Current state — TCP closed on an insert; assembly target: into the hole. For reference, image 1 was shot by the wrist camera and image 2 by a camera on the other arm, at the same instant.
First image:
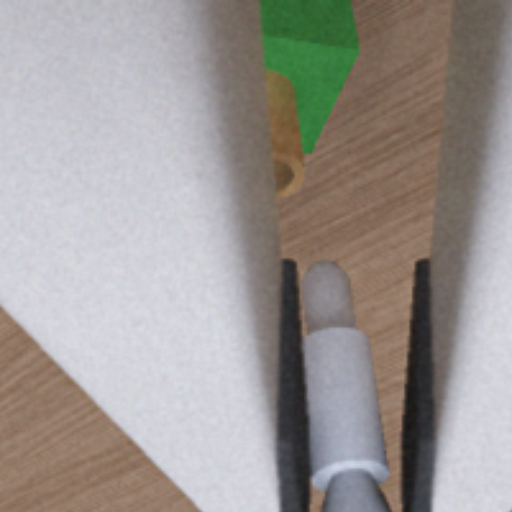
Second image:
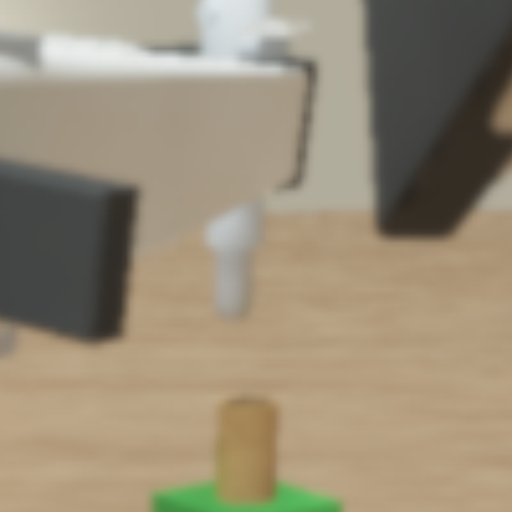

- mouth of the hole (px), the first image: (267, 177)
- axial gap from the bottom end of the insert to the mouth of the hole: 11.7 mm
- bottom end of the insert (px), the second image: (233, 317)
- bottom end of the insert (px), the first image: (323, 269)
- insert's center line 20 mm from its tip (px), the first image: (342, 412)
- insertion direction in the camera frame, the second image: [0.02, 0.98, 0.22]
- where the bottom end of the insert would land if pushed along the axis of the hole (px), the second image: (232, 392)

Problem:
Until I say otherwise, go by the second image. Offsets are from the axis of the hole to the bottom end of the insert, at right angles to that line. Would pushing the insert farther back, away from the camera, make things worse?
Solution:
Yes
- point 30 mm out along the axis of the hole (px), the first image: (289, 384)
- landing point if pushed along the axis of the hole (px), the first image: (314, 196)
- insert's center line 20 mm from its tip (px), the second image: (235, 186)
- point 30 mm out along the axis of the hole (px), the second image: (250, 203)
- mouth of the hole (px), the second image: (247, 402)

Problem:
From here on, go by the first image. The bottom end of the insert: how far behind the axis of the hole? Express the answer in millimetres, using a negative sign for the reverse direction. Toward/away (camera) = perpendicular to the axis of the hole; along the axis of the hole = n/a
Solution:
+4.8
